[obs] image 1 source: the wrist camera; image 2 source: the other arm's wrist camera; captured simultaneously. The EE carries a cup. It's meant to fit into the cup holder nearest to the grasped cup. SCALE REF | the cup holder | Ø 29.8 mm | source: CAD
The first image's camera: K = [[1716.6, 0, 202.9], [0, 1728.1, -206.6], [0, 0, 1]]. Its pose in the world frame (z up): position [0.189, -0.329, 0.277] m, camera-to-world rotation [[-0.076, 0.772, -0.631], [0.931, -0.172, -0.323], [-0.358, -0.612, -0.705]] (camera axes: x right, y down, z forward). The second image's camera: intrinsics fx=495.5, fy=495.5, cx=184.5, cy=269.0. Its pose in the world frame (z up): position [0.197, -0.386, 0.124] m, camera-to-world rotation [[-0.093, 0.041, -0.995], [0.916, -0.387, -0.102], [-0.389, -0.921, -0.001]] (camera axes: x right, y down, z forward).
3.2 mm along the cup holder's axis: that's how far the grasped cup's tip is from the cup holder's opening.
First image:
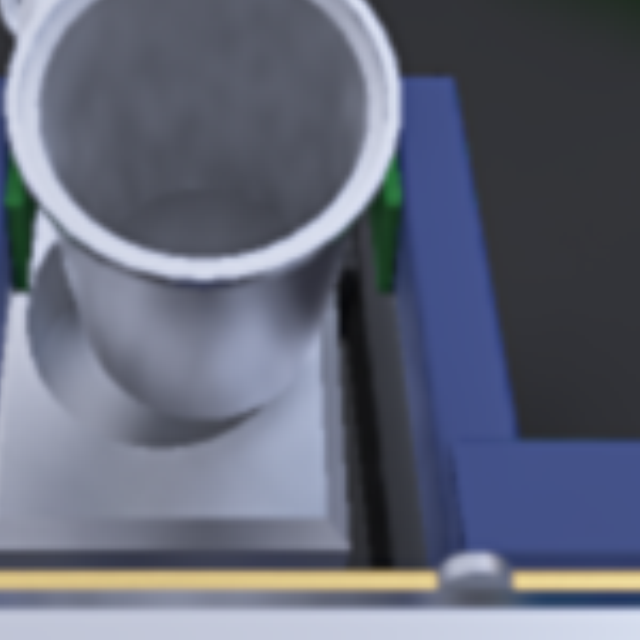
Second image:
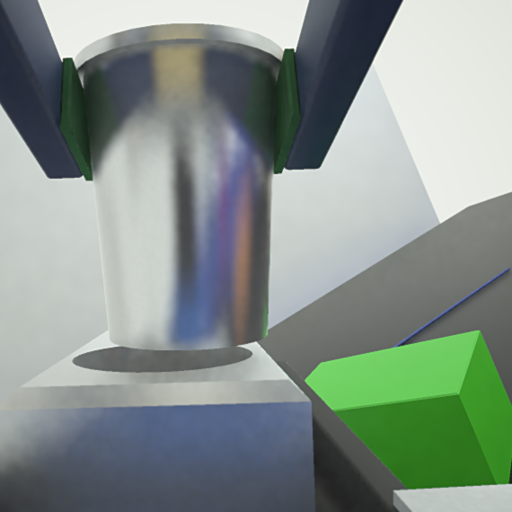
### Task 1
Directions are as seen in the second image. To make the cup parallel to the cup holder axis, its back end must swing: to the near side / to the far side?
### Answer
Far side
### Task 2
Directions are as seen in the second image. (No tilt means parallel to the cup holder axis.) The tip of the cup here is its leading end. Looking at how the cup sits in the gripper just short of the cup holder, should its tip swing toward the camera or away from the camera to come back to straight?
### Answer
Its tip should swing 3° toward the camera.
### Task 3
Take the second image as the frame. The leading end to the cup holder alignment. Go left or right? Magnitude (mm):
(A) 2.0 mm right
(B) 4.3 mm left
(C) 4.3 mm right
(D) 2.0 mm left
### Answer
B
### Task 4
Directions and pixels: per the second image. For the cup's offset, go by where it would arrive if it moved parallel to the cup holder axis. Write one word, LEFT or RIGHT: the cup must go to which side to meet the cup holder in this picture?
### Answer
LEFT
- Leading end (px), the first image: x=202, y=296
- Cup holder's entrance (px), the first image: x=163, y=311
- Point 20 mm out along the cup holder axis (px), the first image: x=159, y=221
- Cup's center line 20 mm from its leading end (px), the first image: x=203, y=212
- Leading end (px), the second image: x=188, y=334
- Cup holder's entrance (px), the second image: x=163, y=354
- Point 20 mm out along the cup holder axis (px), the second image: x=159, y=235
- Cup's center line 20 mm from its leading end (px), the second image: x=184, y=215
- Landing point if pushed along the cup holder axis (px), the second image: x=189, y=353
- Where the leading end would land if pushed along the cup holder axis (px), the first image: x=202, y=310
